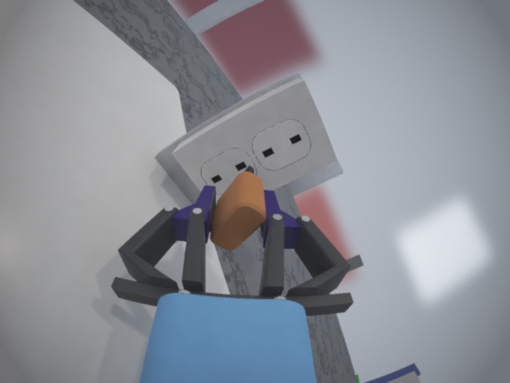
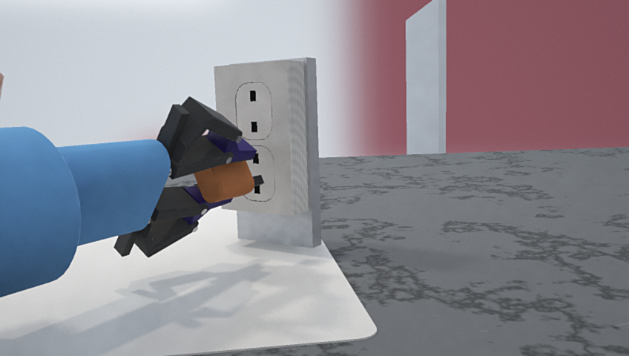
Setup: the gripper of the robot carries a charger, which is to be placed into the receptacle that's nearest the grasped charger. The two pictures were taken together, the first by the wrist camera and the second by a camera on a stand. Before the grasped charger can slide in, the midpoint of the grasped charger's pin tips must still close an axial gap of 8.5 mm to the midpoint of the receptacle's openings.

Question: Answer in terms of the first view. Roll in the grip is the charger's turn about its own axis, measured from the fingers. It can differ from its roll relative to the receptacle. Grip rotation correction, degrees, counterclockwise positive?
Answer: +31°
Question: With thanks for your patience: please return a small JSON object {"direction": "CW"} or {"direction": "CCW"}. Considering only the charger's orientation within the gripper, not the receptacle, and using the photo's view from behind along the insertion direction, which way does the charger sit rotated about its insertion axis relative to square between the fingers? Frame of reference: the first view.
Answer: {"direction": "CW"}
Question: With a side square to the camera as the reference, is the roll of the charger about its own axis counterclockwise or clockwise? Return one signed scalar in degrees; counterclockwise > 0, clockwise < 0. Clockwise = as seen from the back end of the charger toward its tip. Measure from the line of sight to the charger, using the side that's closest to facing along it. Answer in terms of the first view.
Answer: -31
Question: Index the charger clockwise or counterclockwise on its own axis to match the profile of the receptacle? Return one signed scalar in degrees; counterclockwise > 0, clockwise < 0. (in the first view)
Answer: -25
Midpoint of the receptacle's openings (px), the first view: (228, 172)
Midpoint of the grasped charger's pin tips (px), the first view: (240, 180)
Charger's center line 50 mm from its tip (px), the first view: (236, 227)
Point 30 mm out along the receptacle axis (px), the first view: (224, 195)
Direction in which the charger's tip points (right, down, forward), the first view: [-0.02, -0.54, 0.84]
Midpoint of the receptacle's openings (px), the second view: (256, 173)
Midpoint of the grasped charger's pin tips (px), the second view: (255, 165)
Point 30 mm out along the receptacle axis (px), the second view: (229, 178)
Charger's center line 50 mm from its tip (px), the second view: (205, 174)
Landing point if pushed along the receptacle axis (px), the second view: (262, 164)
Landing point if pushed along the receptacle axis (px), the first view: (240, 175)
